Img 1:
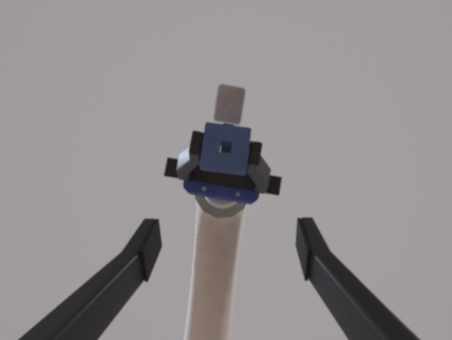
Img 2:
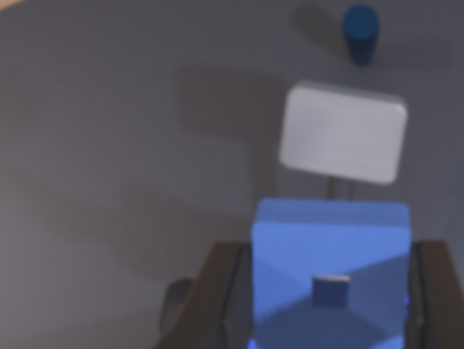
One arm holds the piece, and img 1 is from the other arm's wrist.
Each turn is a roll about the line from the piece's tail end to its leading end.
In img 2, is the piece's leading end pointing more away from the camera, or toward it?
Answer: Away
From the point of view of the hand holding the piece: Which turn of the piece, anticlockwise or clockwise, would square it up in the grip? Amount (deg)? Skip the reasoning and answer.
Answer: Anticlockwise, 3°
